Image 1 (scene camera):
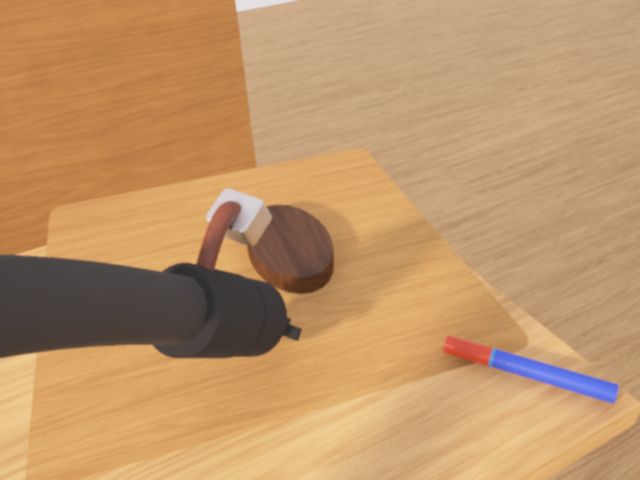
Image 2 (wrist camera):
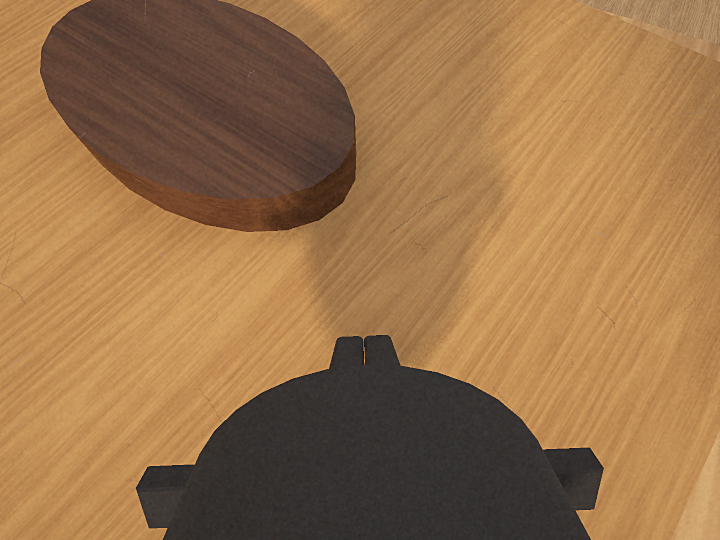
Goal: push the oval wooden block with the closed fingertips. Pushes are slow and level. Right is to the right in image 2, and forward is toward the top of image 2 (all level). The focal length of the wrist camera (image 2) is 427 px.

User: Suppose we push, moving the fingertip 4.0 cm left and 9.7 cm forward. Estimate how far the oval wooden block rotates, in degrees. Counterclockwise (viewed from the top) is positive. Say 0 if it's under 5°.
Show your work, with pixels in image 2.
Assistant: The push goes from (364, 351) to (261, 110).
In image 2, it goes mostly up.
The center of mass is at (199, 101). Projected to the push's height, it's at (195, 93).
The push's line passes right of the center of mass.
Pushing up, right of the center of mass, turns it counterclockwise.
Answer: 11

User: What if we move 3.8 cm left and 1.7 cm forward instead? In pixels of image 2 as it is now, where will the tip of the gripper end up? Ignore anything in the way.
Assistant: (242, 300)

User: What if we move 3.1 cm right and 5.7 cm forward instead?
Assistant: (449, 190)

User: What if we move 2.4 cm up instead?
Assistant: (363, 326)

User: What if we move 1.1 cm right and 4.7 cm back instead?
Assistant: (410, 538)

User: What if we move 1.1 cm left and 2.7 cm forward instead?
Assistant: (331, 268)

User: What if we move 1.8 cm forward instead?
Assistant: (363, 294)

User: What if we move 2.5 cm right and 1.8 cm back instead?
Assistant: (455, 414)
